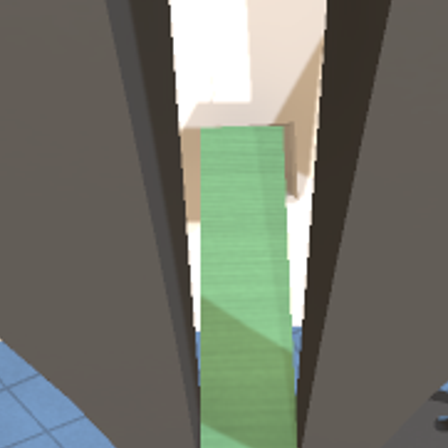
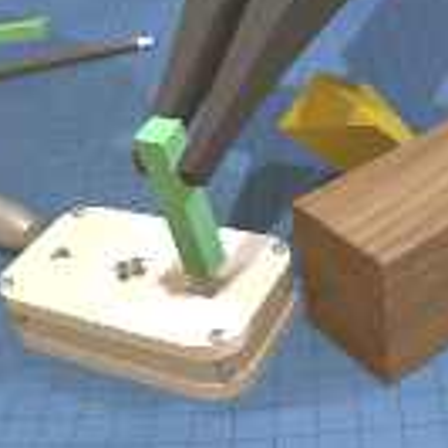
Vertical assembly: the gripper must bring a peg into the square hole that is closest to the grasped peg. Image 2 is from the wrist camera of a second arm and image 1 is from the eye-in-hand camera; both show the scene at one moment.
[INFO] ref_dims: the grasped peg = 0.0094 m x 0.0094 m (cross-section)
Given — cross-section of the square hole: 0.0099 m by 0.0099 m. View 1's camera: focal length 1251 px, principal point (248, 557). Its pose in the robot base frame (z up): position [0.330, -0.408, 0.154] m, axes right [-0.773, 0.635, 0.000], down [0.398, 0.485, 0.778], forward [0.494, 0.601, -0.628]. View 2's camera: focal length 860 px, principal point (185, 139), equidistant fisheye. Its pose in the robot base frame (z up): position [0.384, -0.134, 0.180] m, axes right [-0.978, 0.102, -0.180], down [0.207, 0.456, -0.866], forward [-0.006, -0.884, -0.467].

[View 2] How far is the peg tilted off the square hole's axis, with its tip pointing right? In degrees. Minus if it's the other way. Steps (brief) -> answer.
Tip at (206, 266)
50 mm back along its center line: (160, 139)
If it were straight, that would be at (176, 119)
The difference has a component of 18.8 px left
At about 3.72 px/mm, that's 18.8 / 3.72 = 5.1 mm
Its back end leans asin(5.1 / 50) = 6° that way, so its tip points right
=> 6
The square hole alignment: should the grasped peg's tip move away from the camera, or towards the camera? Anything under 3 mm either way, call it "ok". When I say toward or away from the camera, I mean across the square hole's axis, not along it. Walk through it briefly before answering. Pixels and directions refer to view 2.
View 2: tip at (206, 266), square hole at (205, 284)
View 1: tip at (241, 157), square hole at (251, 166)
Let g be the gap along the axis, d the offset away from view 2's camera, and s the offset to the right in view 2
s ≈ 1.5 mm
In view 2 it looks 5.4 mm out along the axis: 0.79 g + 0.61 d = 5.4
In view 1 it looks -0.9 mm out along the axis: 0.56 g - 0.64 d - 0.53 s = -0.9
Solving: g = 4.0 mm, d = 3.7 mm
=> Towards
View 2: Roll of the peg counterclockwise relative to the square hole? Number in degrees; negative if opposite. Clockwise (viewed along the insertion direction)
-4
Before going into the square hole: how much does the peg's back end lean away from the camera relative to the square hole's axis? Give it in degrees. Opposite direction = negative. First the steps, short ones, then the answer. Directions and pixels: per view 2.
If it were straight, the peg would be seen about 54° from end-on
It's seen about 45° from end-on
Its back end leans 54 - 45 = 9° towards the camera, so its tip points away from the camera
=> -9
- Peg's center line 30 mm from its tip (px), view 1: (246, 365)
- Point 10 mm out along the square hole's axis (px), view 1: (251, 216)
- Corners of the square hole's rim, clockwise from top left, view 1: (206, 132), (290, 126), (293, 198), (214, 203)
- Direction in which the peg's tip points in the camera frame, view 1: [-0.02, -0.88, 0.47]
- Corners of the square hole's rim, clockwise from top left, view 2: (199, 272), (227, 277), (212, 298), (183, 291)
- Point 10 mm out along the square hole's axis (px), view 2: (199, 258)
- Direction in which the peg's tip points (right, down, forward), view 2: [0.26, 0.76, 0.60]
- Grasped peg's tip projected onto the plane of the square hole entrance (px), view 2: (208, 276)
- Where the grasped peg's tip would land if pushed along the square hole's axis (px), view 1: (241, 138)
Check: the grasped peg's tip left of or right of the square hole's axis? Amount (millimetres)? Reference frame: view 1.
Left, 1.2 mm
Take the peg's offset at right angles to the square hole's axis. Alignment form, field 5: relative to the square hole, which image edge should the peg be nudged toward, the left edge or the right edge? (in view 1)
Right edge
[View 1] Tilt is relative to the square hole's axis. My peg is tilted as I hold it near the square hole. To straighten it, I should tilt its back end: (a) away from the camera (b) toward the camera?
b
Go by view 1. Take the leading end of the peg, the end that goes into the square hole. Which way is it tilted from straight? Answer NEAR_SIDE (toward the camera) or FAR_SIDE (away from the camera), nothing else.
NEAR_SIDE
